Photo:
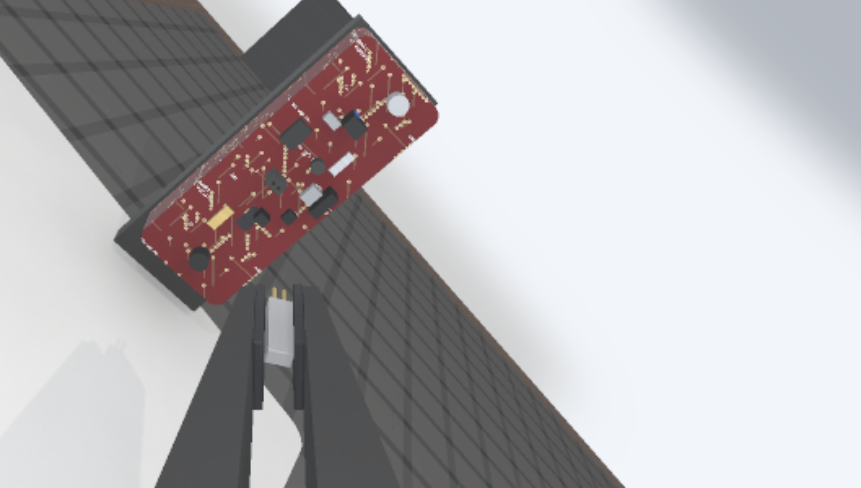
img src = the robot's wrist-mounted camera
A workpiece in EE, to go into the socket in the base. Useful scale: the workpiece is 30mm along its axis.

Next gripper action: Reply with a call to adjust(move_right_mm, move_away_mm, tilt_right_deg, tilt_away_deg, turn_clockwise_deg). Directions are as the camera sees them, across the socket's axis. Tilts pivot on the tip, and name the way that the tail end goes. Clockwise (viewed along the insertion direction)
adjust(-1.0, -0.9, 0, 1, 31)
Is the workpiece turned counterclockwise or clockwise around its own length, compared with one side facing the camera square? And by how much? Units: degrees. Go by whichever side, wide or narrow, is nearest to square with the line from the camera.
Hard to tell from this view: probably between 32.0° clockwise and 8.0° counterclockwise. I'd look again from closer, or from another side.
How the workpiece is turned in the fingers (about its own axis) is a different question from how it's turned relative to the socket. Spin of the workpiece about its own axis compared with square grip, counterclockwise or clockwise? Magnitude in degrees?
Unclear from this view: somewhere between 27.0° clockwise and 13.0° counterclockwise. I'd look again from closer, or from another side.
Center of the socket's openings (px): x=275, y=185
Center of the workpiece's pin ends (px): x=279, y=290
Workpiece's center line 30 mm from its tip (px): x=279, y=358
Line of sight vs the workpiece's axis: 28.9°
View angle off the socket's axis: 21.9°
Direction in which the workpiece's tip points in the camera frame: [-0.05, -0.28, 0.96]
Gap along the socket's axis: 69.6 mm
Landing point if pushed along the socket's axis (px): x=278, y=188
